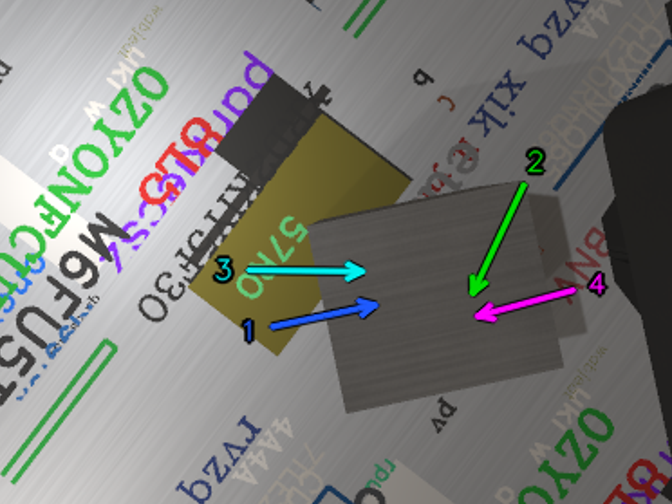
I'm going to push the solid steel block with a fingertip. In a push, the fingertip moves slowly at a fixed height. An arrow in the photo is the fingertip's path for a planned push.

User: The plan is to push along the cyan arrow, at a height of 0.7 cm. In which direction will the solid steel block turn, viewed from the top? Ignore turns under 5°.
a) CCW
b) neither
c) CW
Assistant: b
